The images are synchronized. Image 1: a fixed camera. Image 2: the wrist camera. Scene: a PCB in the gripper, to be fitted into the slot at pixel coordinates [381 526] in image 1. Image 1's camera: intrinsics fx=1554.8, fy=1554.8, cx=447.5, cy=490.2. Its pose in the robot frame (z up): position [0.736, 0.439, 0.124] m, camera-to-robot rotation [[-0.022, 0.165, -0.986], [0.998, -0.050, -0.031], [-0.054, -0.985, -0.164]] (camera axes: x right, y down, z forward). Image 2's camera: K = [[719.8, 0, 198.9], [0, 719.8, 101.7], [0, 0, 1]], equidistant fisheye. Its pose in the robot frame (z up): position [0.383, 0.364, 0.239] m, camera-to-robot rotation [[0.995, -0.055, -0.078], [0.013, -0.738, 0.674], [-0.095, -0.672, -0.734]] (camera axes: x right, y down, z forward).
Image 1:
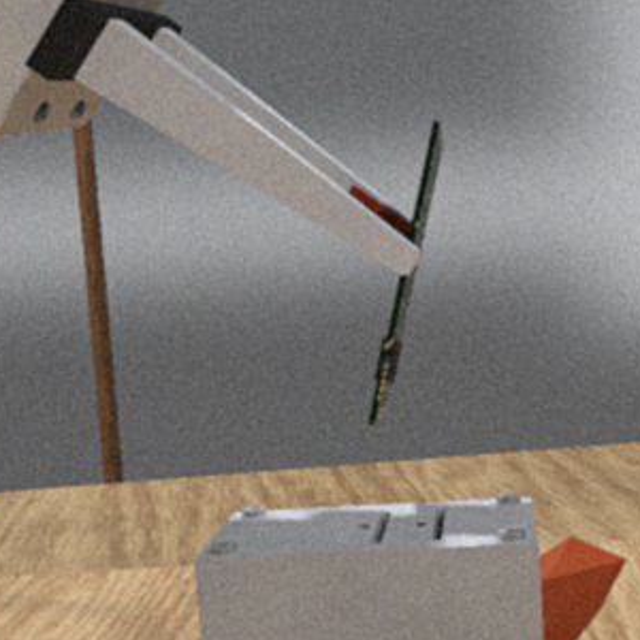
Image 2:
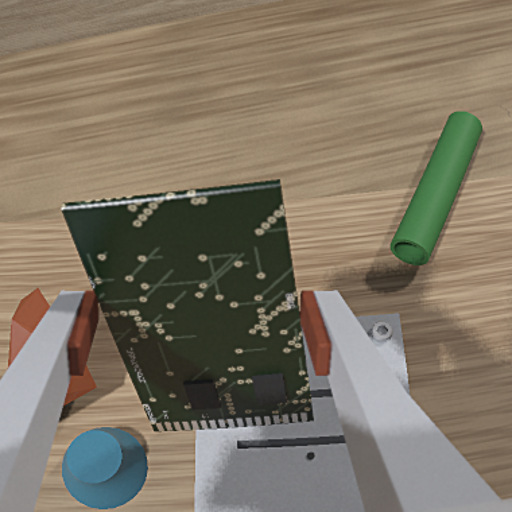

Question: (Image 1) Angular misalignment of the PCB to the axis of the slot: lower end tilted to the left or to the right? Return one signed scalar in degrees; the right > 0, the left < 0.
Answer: -16
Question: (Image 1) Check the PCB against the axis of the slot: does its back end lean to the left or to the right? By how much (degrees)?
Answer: 16 degrees right
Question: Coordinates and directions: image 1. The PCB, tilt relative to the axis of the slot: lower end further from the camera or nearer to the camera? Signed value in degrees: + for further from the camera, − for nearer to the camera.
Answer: -5
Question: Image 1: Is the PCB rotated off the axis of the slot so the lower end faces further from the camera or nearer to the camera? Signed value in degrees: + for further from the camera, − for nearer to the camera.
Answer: -5
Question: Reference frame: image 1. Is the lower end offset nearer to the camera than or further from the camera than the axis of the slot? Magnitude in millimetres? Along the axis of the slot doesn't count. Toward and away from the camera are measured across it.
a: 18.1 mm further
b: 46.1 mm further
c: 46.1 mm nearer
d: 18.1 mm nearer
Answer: a
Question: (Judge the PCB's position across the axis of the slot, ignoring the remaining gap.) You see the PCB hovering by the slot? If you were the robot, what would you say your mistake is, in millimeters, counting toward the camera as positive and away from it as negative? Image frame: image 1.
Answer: -18.1 mm
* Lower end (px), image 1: (376, 422)
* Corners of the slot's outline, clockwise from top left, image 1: (382, 512), (391, 512), (381, 542), (371, 543)
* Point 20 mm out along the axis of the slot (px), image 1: (376, 438)
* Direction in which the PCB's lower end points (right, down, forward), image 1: [-0.21, 0.97, 0.07]
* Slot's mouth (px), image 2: (310, 441)
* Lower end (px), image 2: (233, 425)
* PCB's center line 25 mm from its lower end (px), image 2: (214, 359)
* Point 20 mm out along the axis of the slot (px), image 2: (313, 418)
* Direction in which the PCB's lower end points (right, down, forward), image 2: [0.18, 0.84, 0.52]
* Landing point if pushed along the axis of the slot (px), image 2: (237, 449)
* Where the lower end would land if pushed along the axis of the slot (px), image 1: (381, 512)
